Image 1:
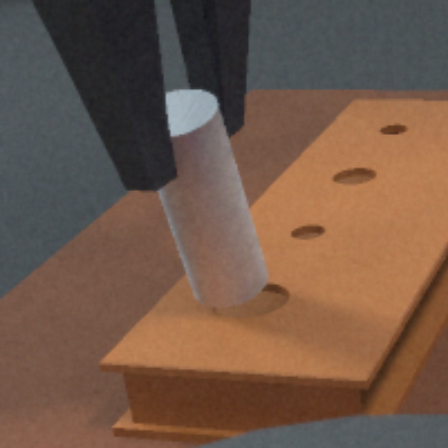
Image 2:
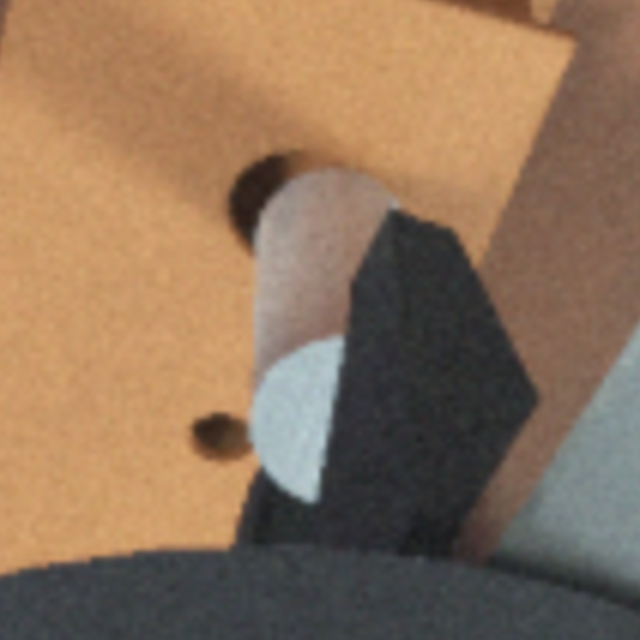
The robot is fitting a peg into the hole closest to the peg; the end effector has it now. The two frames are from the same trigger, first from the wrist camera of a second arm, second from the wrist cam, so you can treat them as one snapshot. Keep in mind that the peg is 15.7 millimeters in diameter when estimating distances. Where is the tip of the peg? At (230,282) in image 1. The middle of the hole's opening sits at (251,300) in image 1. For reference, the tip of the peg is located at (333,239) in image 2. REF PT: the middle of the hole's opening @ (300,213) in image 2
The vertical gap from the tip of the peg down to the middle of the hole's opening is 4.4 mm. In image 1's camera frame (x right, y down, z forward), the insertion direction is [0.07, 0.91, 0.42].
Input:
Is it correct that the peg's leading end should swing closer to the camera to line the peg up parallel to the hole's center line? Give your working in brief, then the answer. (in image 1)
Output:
If it were straight, the peg would be seen about 65° from end-on
It's seen about 52° from end-on
Its tail end leans 65 - 52 = 13° closer to the camera, so its leading end points farther from the camera
Answer: yes
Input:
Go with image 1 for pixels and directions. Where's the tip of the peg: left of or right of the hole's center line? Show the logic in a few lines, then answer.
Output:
Leading end at (230,282), hole at (251,300)
Gap along the axis ≈ 4.4 mm
Pushed straight in, it lands at (233,301)
Its miss has a component of 17.4 px left
Scale that way ≈ 4.92 px/mm
Offset = 17.4 / 4.92 = 3.5 mm
Answer: left
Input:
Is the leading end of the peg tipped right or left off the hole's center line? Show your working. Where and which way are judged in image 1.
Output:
Leading end at (230,282)
30 mm back along its center line: (192,164)
If it were straight, that would be at (208,144)
The difference has a component of 18.0 px left
At about 5.26 px/mm, that's 18.0 / 5.26 = 3.4 mm
Its tail end leans asin(3.4 / 30) = 7° that way, so its leading end points right
Answer: right
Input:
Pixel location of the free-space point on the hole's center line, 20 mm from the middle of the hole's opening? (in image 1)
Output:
(237,211)
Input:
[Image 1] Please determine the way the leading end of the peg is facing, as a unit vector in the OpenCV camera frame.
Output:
[0.13, 0.76, 0.63]
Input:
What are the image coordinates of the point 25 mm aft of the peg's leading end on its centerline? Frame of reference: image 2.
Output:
(339,339)
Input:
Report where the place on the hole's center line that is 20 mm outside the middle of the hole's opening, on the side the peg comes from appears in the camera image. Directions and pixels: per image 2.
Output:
(287,330)
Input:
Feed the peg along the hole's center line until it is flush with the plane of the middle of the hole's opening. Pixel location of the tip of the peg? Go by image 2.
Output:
(335,215)
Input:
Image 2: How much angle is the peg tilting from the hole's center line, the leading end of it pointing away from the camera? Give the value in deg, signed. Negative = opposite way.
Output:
+15
